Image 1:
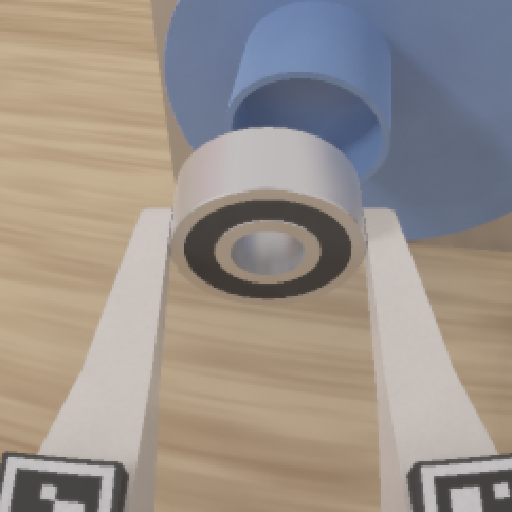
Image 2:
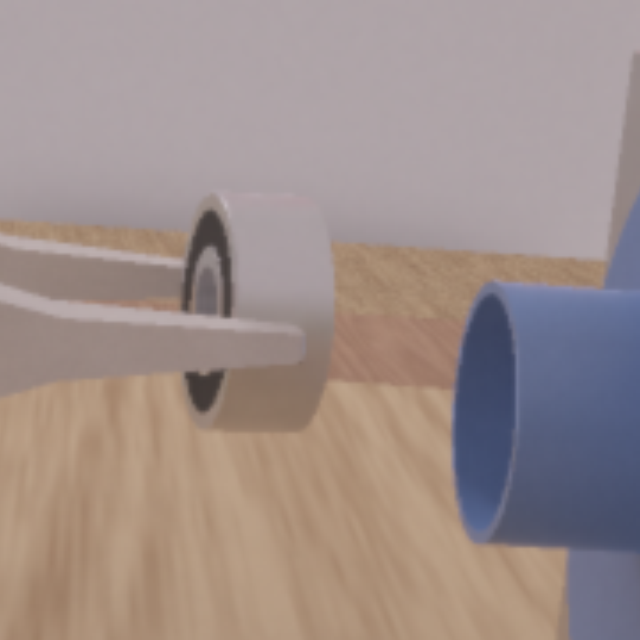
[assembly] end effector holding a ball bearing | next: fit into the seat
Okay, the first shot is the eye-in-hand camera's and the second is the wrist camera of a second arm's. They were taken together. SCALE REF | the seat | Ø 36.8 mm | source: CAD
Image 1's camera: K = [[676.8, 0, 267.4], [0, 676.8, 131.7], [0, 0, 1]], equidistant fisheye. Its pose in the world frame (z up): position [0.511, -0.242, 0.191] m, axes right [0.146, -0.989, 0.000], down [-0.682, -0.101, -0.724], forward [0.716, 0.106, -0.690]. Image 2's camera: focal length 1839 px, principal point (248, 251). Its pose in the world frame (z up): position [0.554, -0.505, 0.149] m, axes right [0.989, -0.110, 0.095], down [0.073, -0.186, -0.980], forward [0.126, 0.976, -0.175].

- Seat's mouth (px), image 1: (306, 137)
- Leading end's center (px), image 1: (267, 194)
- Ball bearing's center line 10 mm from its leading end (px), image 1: (267, 233)
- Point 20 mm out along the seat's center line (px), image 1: (297, 200)
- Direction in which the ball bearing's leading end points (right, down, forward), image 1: [0.00, -0.69, 0.73]
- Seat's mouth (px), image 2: (483, 411)
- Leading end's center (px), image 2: (297, 314)
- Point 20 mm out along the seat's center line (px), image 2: (357, 403)
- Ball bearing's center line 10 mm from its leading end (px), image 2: (235, 312)
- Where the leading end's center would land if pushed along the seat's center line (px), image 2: (484, 327)
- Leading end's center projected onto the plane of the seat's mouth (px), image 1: (286, 97)
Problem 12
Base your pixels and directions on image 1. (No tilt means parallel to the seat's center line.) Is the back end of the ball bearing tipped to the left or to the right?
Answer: right
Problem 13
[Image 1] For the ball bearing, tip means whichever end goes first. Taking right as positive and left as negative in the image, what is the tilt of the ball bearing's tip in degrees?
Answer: -8°
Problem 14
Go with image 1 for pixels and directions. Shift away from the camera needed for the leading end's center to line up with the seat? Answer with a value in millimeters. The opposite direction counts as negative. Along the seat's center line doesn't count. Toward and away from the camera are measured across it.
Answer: +11.7
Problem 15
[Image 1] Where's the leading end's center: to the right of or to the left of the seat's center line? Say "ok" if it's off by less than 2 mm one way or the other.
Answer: Left
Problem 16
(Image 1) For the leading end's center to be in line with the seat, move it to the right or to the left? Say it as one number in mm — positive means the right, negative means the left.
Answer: +6.2
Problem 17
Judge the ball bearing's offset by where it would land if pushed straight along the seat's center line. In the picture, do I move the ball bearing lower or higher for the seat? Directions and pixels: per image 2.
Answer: Move it lower in the picture.
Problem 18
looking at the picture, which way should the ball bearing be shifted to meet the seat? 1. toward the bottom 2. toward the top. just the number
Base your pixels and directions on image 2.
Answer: 1
